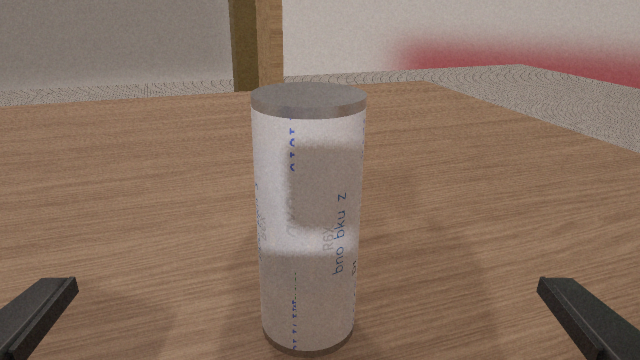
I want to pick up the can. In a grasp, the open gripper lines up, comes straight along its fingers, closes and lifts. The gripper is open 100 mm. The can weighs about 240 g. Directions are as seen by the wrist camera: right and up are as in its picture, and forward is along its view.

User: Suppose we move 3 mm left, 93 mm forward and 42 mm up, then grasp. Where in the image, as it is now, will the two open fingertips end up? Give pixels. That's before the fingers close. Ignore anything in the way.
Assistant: (191, 133) and (423, 135)

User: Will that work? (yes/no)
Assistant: no
